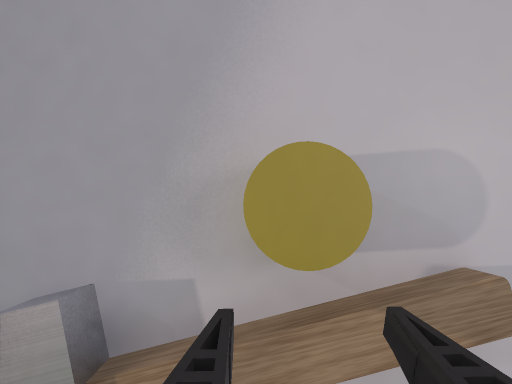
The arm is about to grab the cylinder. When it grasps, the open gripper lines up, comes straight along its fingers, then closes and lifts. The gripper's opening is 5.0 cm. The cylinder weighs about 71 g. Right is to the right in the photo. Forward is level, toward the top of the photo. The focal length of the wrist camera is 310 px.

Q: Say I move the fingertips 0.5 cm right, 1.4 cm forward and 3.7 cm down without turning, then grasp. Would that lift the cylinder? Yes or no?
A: No

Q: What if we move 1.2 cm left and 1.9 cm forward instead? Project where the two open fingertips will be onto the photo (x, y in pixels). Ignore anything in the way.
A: (198, 263) and (348, 261)

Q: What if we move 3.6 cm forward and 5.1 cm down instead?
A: (238, 212) and (337, 212)
